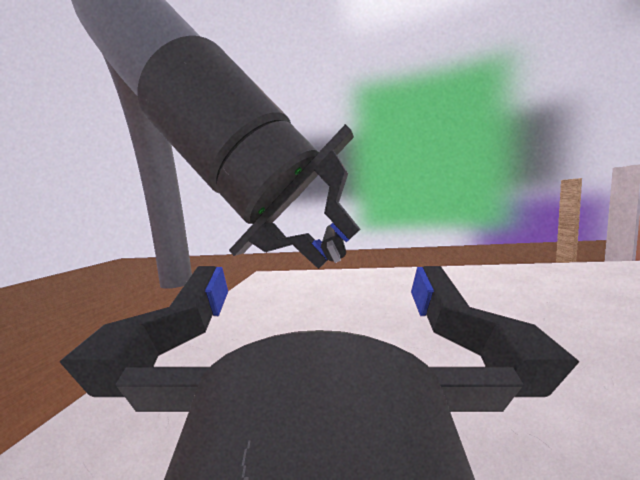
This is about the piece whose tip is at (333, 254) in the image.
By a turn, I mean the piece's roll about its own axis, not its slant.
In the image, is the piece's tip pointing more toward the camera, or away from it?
toward
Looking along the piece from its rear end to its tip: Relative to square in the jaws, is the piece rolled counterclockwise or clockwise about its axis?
counterclockwise
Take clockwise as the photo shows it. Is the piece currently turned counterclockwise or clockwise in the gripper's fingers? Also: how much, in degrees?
20 degrees clockwise
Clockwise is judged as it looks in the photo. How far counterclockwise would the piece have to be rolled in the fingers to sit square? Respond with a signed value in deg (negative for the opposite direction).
20
